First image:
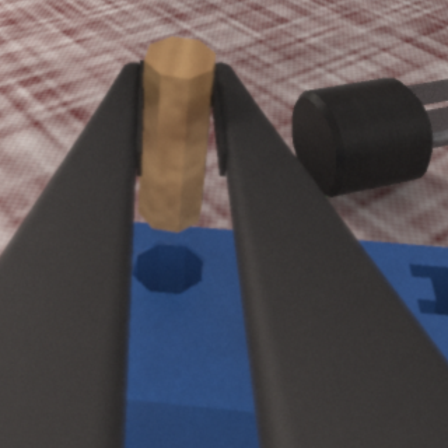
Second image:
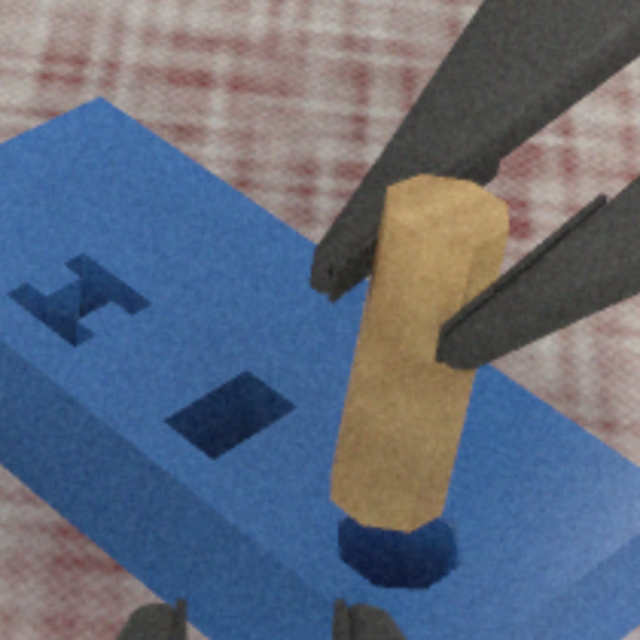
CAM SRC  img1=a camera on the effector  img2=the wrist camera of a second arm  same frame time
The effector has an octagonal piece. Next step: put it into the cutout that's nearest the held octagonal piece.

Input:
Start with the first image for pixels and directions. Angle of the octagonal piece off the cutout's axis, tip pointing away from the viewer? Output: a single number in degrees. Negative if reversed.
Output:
7

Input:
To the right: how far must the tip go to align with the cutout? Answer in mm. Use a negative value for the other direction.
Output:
0

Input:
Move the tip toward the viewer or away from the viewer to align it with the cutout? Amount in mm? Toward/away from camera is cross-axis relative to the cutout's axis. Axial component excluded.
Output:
4 mm toward

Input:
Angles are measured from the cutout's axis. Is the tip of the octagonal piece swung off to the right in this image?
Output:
No.

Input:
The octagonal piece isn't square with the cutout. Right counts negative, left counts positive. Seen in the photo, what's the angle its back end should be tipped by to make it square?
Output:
2°

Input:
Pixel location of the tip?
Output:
[170, 207]

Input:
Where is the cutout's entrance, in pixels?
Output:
[168, 266]

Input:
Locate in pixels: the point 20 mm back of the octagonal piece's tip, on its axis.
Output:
[175, 128]

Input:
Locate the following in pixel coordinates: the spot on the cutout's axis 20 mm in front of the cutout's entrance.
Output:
[170, 182]

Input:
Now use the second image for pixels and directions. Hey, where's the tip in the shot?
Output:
[385, 493]

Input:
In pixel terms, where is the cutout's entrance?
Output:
[398, 541]

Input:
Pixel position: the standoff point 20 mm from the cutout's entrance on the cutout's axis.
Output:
[422, 412]

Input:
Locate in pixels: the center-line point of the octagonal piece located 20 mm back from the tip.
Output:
[418, 342]

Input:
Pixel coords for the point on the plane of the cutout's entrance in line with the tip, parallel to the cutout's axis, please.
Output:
[373, 561]

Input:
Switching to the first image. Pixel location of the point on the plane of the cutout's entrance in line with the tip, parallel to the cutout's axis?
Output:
[169, 251]
